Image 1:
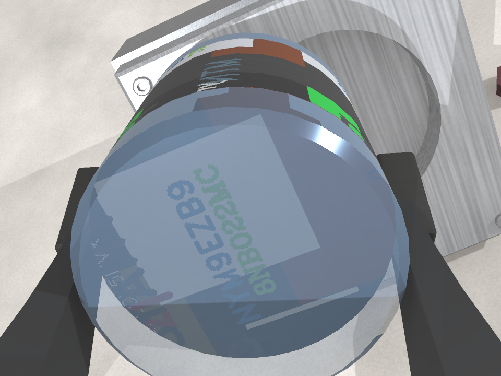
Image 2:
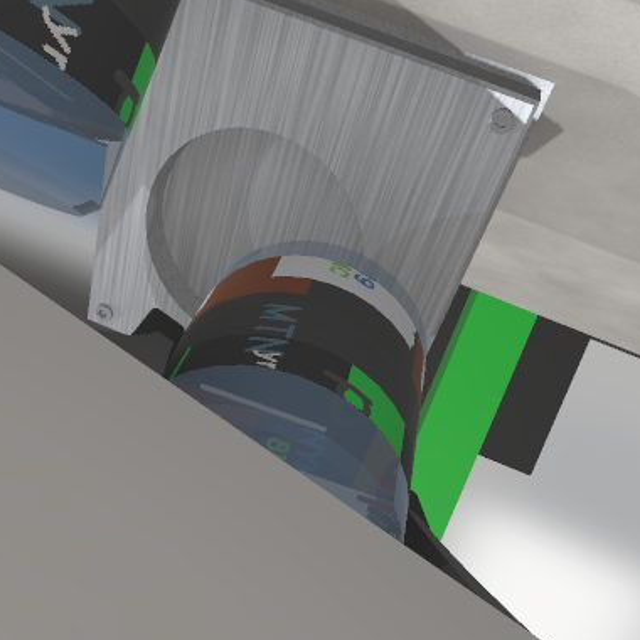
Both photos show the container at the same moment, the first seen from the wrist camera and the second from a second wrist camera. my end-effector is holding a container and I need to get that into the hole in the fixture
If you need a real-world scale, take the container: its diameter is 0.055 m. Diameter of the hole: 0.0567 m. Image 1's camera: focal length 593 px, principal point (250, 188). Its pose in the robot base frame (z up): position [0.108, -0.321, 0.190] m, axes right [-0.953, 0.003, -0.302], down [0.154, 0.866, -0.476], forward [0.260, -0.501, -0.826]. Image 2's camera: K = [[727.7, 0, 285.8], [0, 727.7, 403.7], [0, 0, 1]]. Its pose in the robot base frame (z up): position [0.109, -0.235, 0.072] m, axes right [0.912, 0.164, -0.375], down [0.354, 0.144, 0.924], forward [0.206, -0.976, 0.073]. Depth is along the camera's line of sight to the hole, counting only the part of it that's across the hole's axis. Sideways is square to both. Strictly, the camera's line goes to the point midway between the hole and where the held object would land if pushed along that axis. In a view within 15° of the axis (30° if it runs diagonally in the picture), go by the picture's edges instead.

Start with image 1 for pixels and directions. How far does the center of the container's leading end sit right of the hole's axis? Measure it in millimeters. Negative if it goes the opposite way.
-23.4

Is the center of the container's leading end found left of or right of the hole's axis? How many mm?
23.4 mm left

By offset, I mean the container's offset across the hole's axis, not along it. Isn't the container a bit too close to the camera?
Yes

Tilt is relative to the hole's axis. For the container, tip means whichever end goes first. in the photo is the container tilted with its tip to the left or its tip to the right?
right

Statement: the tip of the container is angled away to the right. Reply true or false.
true

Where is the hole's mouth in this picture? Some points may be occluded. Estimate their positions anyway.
(341, 133)

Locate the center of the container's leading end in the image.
(248, 138)

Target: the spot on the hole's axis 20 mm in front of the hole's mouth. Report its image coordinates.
(357, 158)

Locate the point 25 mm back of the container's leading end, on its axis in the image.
(246, 176)

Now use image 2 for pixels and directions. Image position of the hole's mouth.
(250, 247)

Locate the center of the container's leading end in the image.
(313, 342)

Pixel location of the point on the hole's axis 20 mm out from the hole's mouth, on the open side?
(221, 279)

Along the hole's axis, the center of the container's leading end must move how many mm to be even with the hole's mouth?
9.7 mm

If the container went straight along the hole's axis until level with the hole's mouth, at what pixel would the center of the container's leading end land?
(323, 324)

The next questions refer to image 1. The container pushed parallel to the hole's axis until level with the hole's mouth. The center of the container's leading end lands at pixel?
(246, 127)
